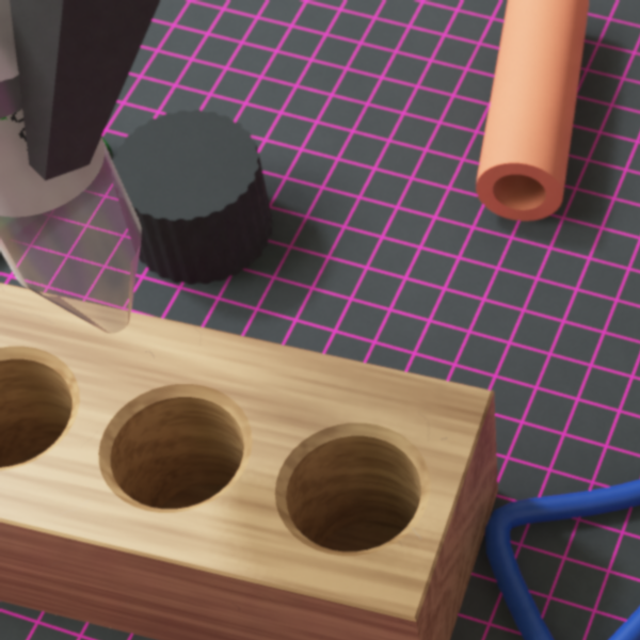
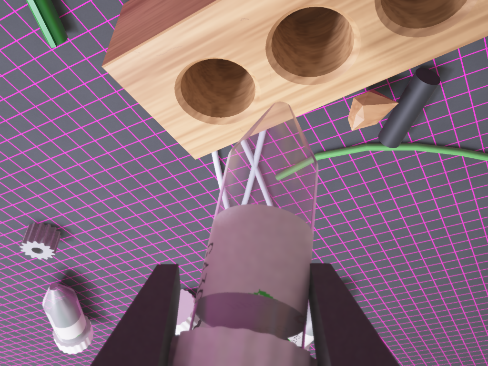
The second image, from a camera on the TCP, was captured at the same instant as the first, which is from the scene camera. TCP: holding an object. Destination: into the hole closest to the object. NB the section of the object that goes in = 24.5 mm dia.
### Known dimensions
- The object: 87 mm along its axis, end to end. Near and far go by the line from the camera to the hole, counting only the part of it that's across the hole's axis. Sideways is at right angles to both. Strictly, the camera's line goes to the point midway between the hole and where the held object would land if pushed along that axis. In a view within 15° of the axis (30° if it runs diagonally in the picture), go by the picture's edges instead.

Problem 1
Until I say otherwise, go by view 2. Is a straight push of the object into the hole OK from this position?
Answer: No. Tilt the object's back end 7.1° right, pivoting on its tip. Move the object 11.0 mm right and 2.2 mm to the far side. Then guide it straight in.
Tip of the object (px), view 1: [114, 321]
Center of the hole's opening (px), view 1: [175, 446]
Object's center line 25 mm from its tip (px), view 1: [70, 234]
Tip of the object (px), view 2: [281, 109]
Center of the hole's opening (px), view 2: [312, 47]
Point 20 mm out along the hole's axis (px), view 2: [316, 85]
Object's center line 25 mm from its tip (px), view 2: [271, 175]
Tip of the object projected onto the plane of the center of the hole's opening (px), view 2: [279, 45]
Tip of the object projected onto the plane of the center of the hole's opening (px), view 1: [147, 412]
